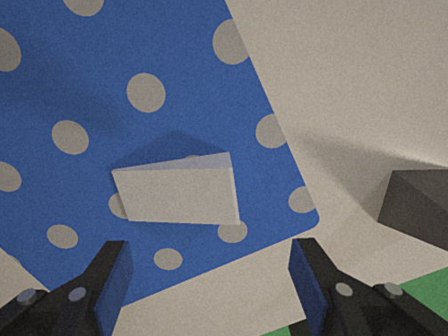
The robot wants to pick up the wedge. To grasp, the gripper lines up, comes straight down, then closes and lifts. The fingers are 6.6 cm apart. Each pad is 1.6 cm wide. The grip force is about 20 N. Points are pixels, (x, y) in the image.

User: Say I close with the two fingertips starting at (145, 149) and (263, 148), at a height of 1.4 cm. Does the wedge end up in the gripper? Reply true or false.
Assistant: false
